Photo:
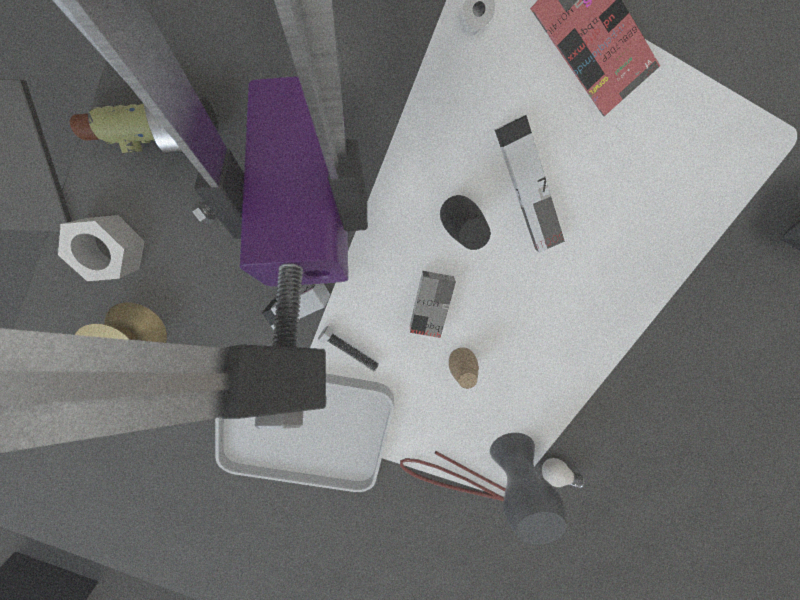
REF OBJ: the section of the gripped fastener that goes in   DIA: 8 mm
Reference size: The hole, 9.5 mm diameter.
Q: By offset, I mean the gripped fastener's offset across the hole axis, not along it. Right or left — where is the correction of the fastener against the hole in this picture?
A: Right
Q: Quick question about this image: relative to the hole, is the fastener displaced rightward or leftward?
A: It's displaced leftward.
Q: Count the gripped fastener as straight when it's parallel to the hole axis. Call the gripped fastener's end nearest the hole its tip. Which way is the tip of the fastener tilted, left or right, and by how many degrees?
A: Right, 3 degrees
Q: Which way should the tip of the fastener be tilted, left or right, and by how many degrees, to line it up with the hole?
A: Left, 3 degrees
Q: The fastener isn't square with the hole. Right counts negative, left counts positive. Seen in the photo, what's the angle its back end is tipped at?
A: 3°
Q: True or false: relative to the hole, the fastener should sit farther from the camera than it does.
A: True
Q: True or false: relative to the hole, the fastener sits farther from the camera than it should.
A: False
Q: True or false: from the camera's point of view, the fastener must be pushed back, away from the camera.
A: True
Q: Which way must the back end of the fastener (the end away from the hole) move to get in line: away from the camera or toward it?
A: Away from the camera
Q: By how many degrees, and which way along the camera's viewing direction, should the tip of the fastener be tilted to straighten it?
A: 4° toward the camera
